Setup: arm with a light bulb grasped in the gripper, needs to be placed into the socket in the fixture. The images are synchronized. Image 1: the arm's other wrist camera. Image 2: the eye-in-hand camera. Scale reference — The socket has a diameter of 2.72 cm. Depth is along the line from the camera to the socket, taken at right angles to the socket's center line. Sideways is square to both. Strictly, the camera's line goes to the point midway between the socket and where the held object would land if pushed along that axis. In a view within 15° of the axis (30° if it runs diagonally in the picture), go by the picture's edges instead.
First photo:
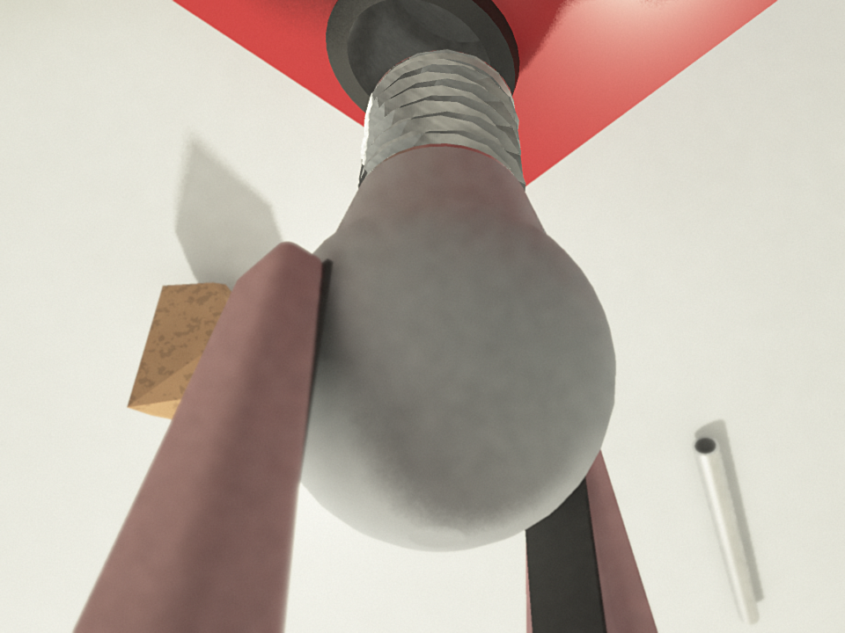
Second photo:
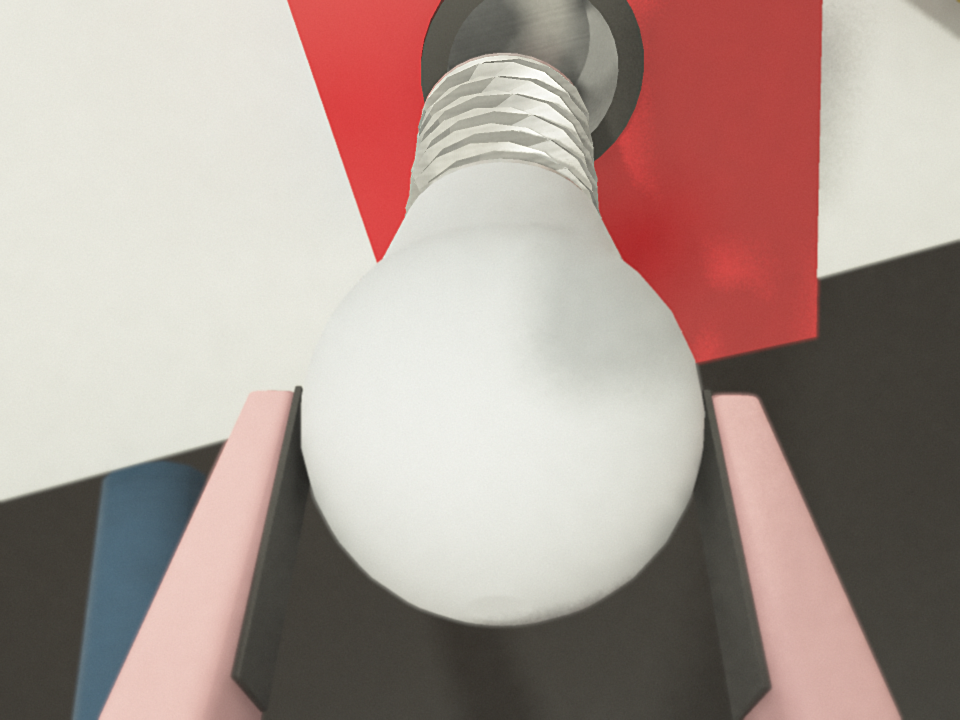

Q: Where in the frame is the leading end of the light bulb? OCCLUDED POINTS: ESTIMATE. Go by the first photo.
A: (441, 116)
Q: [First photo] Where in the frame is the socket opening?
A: (418, 67)
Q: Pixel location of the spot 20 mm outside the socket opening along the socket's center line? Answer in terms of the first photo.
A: (383, 146)
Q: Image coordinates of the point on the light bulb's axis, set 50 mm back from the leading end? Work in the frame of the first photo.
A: (439, 350)
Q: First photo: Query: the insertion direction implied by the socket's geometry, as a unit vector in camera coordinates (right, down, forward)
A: [0.29, -0.83, 0.48]
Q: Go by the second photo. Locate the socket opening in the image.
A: (532, 76)
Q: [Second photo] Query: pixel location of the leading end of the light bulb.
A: (503, 128)
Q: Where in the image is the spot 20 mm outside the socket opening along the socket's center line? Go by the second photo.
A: (548, 112)
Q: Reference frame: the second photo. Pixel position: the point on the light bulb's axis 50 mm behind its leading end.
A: (501, 395)
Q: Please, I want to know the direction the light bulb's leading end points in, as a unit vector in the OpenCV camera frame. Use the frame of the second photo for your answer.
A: [0.02, -0.77, 0.63]
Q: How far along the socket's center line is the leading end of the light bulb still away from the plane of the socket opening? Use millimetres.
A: 10.3 mm
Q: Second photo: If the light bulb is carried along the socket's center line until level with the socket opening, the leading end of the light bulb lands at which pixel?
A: (498, 109)
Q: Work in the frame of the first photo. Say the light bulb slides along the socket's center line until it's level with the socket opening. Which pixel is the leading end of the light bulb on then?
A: (457, 76)
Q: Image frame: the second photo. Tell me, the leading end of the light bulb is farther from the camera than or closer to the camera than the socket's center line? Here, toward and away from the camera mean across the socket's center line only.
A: Farther
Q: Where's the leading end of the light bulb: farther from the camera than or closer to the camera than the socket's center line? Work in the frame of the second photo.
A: Farther
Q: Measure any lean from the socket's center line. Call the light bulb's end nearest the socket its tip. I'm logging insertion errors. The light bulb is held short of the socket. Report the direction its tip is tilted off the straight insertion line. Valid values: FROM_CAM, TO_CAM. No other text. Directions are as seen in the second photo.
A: TO_CAM
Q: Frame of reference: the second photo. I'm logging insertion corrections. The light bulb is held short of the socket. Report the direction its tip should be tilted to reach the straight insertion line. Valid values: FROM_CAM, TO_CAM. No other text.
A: FROM_CAM
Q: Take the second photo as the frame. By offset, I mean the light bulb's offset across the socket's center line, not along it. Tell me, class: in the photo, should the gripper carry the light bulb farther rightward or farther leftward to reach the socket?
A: It should carry it farther rightward.
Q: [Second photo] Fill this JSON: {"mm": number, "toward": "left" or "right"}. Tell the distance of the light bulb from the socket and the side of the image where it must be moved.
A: {"mm": 6.8, "toward": "right"}
